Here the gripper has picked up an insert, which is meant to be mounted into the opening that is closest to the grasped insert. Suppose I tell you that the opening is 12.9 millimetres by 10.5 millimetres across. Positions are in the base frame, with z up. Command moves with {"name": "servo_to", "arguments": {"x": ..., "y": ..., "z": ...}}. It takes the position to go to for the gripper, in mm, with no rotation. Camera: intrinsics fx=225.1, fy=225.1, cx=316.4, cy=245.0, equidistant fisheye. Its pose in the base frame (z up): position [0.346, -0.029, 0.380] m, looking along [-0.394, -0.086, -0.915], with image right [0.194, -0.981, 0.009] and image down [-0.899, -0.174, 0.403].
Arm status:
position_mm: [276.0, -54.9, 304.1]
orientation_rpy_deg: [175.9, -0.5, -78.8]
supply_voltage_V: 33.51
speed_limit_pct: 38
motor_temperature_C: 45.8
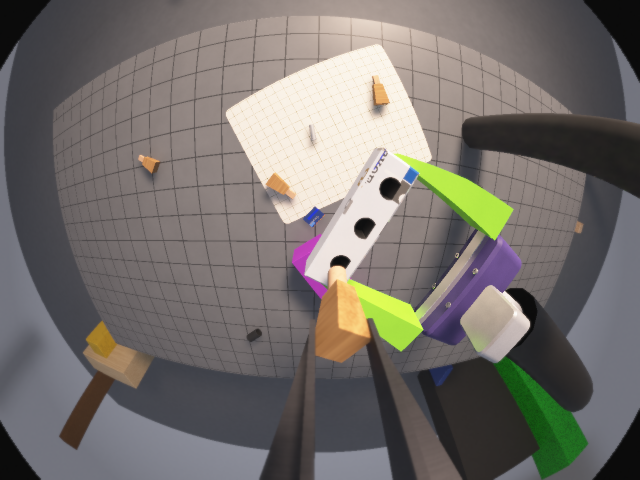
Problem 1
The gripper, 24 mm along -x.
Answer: {"name": "servo_to", "arguments": {"x": 252.0, "y": -54.9, "z": 304.1}}
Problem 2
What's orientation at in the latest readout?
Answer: [175.9, -0.5, -78.8]
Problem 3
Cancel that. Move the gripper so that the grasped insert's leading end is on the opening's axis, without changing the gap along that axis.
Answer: {"name": "servo_to", "arguments": {"x": 280.2, "y": -56.4, "z": 304.1}}
